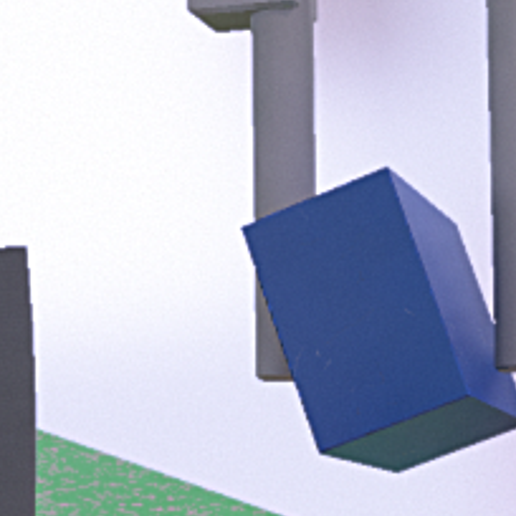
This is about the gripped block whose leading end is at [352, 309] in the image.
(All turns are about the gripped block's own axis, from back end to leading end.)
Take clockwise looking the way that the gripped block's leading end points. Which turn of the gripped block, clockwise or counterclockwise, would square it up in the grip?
Counterclockwise
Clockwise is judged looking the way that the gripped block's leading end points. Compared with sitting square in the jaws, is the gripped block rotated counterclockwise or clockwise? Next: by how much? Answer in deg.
19° clockwise
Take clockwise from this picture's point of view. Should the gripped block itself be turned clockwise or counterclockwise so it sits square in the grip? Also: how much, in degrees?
19° clockwise
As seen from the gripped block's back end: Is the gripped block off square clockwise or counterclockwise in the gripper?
Clockwise
